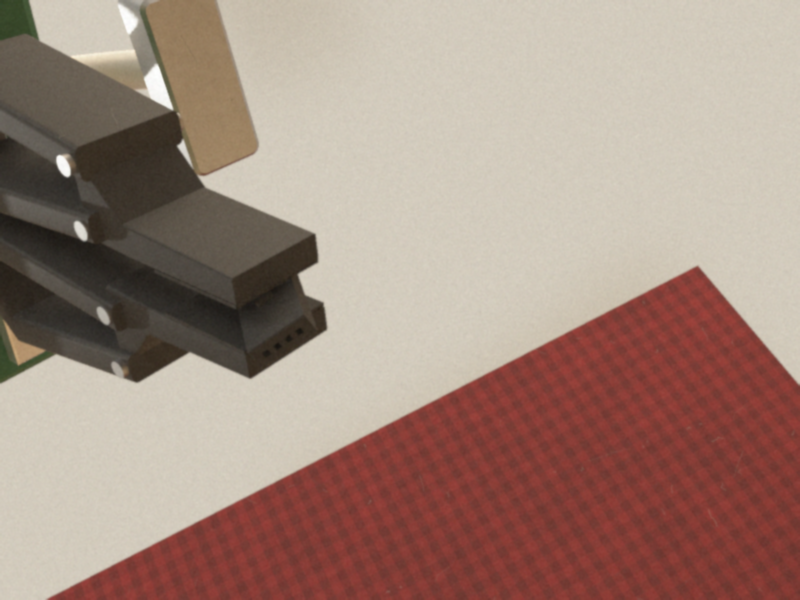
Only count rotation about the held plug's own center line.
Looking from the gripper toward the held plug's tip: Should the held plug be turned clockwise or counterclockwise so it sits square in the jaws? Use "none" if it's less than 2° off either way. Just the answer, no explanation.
counterclockwise
